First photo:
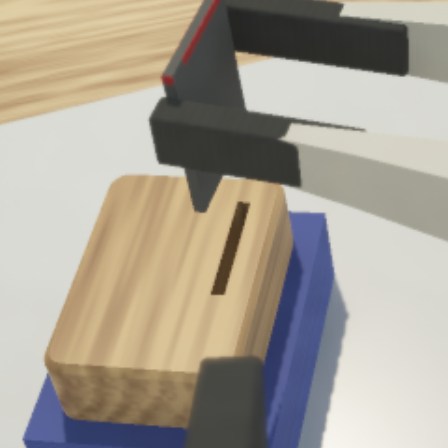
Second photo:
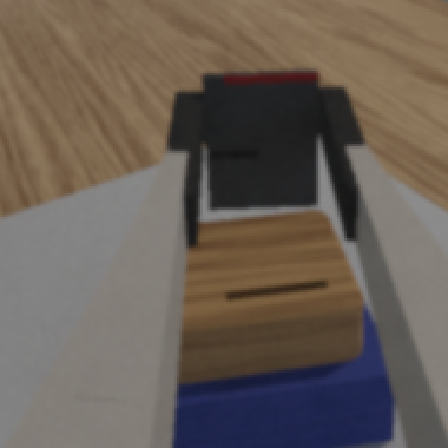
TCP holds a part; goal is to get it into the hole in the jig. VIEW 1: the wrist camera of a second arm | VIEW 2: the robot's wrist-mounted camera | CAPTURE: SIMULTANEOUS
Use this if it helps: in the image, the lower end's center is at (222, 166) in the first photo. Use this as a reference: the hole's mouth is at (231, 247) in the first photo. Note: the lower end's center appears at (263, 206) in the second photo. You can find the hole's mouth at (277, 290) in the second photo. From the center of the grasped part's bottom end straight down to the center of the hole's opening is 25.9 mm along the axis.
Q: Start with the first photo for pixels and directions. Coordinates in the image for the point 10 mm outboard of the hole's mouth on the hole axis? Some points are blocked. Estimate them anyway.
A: (223, 212)
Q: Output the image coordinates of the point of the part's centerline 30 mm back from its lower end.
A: (194, 39)
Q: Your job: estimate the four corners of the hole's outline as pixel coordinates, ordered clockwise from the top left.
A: (237, 201), (250, 202), (224, 295), (210, 294)
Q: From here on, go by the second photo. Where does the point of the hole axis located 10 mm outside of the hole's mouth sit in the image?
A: (276, 255)
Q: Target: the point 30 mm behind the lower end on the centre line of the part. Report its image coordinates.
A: (260, 81)
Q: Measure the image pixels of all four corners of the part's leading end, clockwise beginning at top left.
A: (209, 205), (317, 201), (318, 207), (209, 211)
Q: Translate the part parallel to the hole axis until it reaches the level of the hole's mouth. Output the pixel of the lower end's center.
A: (266, 301)
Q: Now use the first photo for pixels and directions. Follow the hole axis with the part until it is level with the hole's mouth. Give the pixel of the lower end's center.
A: (243, 260)
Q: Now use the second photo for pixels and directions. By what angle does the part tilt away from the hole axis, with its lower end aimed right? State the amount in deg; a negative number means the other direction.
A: 0
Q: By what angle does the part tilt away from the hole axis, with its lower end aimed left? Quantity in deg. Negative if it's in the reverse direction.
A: 0
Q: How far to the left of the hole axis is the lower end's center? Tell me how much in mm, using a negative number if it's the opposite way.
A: 2.7
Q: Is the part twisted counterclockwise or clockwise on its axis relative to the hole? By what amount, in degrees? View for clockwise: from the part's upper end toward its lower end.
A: Clockwise, 7°
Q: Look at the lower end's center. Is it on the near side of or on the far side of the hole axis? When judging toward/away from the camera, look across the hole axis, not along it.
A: Near side
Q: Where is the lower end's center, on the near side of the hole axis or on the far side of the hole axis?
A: Near side
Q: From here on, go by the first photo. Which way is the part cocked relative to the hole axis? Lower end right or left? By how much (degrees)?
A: 0°
